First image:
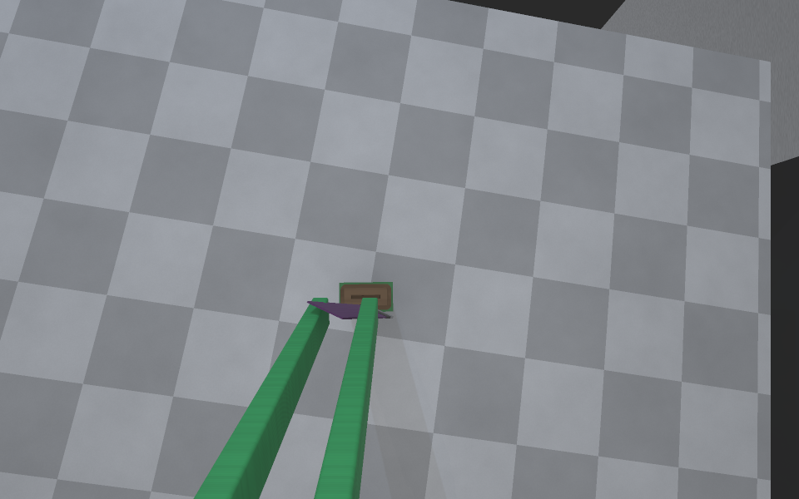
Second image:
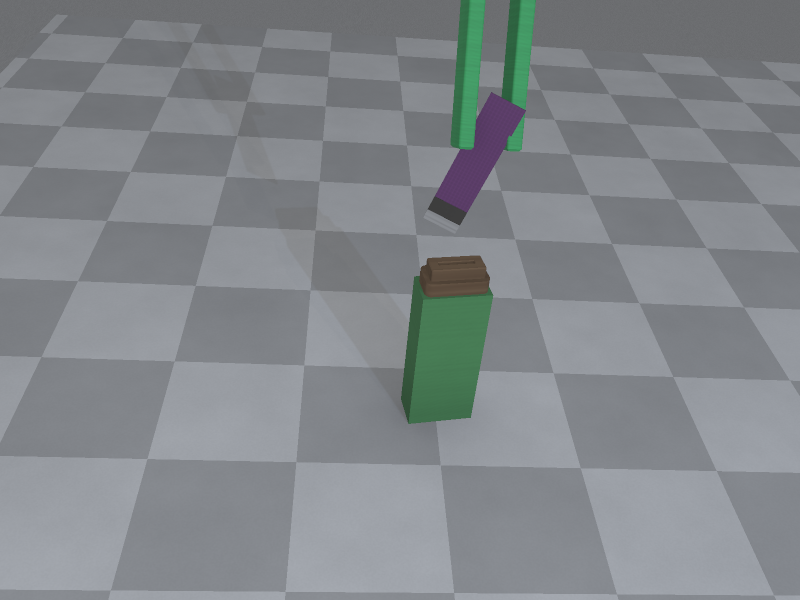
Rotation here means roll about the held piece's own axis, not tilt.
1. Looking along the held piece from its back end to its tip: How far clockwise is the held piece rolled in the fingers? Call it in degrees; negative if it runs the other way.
23
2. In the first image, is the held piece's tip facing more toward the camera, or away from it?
away
